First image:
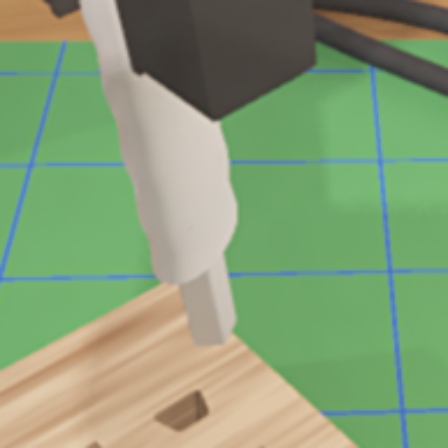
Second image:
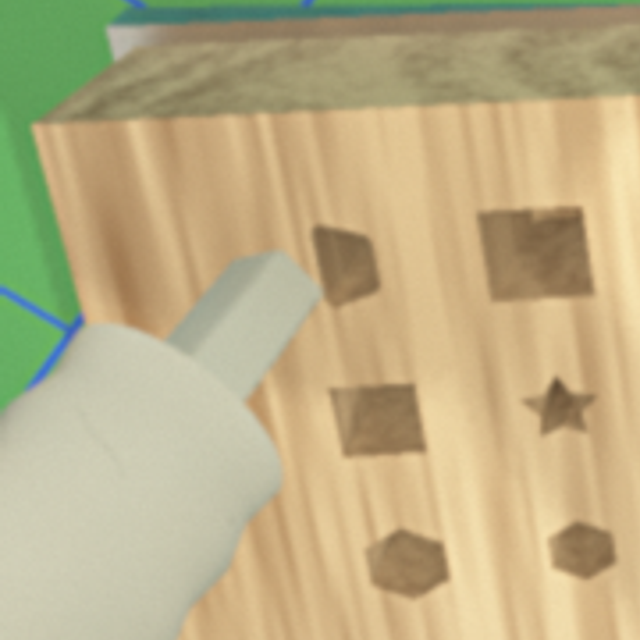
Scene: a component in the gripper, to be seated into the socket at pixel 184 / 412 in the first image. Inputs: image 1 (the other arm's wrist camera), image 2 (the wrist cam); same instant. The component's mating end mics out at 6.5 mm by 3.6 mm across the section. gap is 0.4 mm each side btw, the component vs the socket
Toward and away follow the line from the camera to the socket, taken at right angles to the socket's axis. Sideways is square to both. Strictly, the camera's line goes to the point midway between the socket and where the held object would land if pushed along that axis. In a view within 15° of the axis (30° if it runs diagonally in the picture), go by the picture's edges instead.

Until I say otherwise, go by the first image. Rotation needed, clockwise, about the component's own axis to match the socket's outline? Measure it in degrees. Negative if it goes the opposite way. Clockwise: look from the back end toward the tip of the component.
+32
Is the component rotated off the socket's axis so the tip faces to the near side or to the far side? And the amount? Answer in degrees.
near side, 1 deg
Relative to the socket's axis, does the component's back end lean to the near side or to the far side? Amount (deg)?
far side, 1 deg
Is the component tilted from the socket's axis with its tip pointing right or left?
right
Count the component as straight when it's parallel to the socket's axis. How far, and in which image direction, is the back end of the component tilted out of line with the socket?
6° to the left
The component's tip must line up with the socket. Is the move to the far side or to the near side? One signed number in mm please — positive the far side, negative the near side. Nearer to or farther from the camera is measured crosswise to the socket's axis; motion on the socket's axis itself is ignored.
-2.4
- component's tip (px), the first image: (216, 329)
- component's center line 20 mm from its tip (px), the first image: (186, 194)
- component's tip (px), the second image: (284, 281)
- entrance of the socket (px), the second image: (347, 265)
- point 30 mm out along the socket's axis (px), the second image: (177, 506)
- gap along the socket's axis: 12.1 mm
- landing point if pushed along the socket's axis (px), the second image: (344, 203)
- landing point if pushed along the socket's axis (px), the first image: (221, 395)
